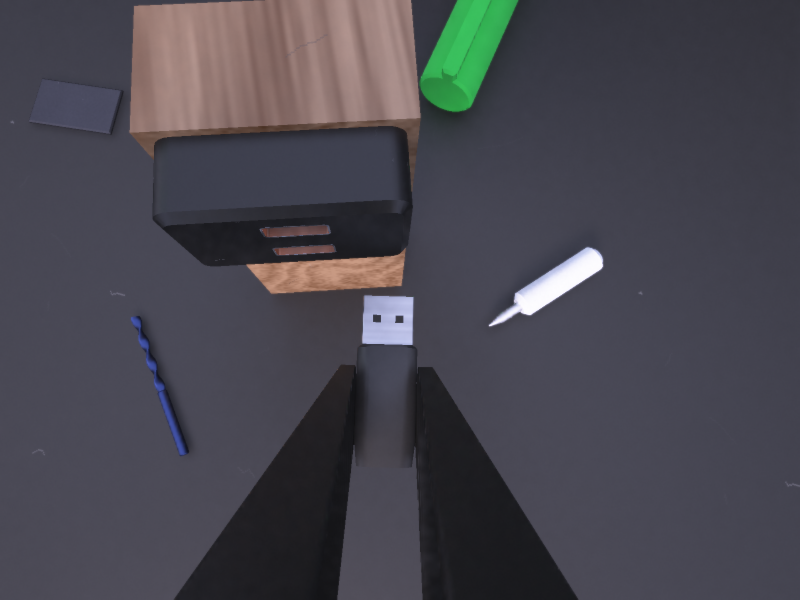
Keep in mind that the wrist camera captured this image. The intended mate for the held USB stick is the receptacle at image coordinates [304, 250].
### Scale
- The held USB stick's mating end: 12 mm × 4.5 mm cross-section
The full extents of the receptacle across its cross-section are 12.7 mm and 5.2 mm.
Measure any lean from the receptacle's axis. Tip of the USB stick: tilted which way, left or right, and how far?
5° to the right
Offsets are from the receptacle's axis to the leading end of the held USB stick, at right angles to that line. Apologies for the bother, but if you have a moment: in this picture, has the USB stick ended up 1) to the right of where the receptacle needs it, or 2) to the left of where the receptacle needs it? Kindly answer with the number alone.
1
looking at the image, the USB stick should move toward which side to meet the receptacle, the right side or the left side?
the left side
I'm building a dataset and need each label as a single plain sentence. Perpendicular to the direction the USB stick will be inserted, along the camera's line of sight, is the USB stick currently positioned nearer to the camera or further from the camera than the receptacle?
It is positioned further from the camera.
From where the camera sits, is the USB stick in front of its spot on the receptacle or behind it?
behind
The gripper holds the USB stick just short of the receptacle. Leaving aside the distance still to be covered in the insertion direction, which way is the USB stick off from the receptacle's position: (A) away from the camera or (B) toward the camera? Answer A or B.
A
